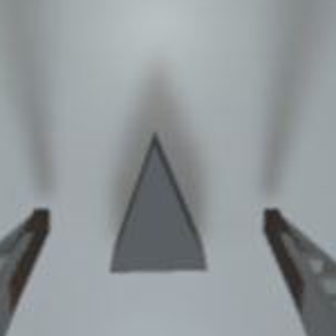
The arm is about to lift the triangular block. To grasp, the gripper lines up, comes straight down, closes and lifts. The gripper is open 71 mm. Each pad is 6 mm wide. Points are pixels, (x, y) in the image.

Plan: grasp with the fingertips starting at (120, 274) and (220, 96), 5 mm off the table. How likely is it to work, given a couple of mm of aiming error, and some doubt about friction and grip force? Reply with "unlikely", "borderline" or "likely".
borderline
